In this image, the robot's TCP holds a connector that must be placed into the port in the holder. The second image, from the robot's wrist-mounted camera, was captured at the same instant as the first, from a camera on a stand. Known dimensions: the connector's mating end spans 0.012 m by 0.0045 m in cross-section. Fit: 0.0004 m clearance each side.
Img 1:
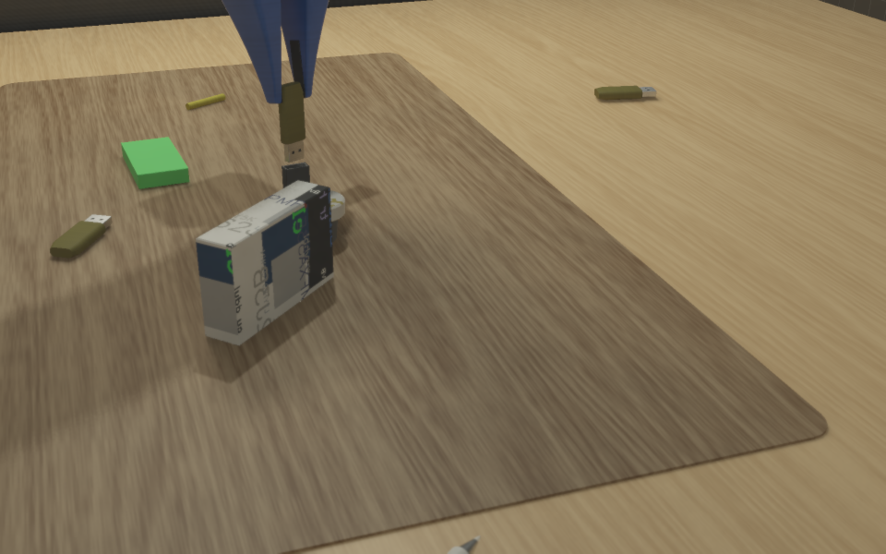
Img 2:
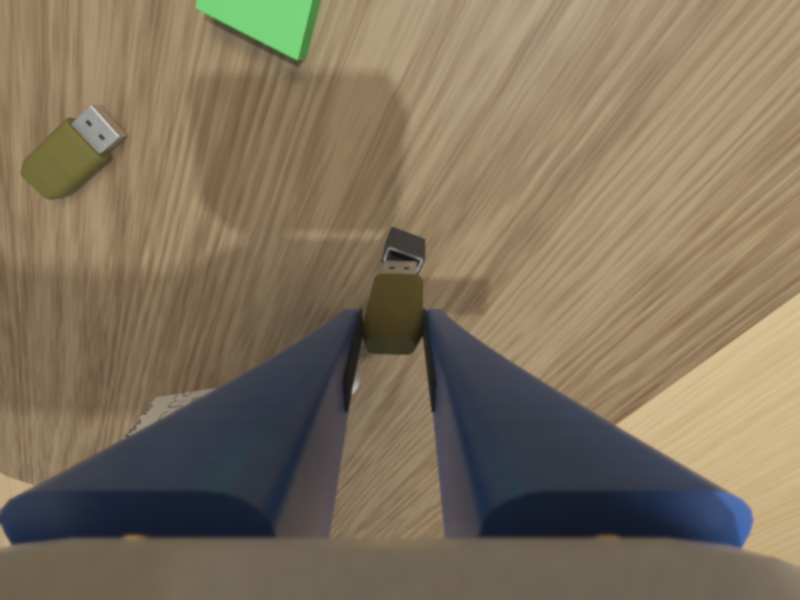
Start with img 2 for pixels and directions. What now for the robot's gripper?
Turn the connector 21° clockwise, as seen from its back end. Move the connector 0.7 mm right. Then slide it straight in.

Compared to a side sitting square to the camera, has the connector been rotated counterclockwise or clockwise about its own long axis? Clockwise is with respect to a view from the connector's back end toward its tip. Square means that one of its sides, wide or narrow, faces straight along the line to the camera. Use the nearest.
Counterclockwise

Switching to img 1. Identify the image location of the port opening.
[295, 166]

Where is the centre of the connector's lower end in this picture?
[294, 159]

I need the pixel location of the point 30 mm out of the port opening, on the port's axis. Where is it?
[292, 118]

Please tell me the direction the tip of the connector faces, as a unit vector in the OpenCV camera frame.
[0.00, 0.90, 0.43]

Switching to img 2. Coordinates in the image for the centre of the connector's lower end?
[400, 266]

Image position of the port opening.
[403, 260]

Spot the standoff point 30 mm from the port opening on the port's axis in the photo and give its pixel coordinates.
[397, 303]

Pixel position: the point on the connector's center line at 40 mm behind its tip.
[392, 331]

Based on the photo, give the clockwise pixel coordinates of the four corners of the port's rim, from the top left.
[389, 248], [421, 260], [416, 271], [384, 260]

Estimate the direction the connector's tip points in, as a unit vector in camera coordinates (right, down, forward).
[0.06, -0.52, 0.85]

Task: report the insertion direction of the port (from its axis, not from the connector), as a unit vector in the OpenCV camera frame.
[0.06, -0.54, 0.84]

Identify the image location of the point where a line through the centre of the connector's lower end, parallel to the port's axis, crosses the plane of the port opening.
[401, 261]

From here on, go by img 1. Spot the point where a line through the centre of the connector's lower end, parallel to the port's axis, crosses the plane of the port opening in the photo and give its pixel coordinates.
[295, 166]

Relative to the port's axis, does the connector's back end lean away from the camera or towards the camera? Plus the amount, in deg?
Away, 1°
